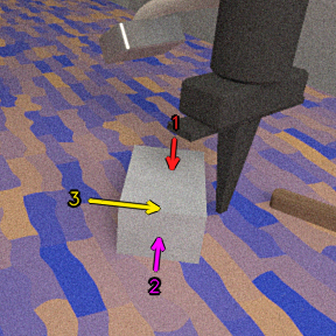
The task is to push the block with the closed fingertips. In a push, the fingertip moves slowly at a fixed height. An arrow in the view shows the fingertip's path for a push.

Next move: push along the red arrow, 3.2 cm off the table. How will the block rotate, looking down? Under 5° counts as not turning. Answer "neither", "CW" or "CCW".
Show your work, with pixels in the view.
The push goes from (174, 139) to (171, 167).
In the view, it goes mostly down.
The center of mass is at (163, 198). Projected to the push's height, it's at (164, 187).
The push's line passes through the center of mass.
Pushing down, through the center of mass, slides it with almost no turn.
Answer: neither
